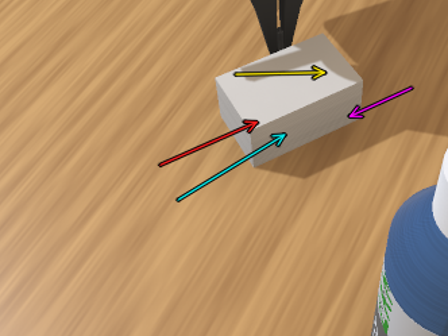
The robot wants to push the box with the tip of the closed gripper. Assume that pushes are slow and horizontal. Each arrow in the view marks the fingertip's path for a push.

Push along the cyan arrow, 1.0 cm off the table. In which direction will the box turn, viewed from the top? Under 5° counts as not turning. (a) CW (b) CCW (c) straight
b
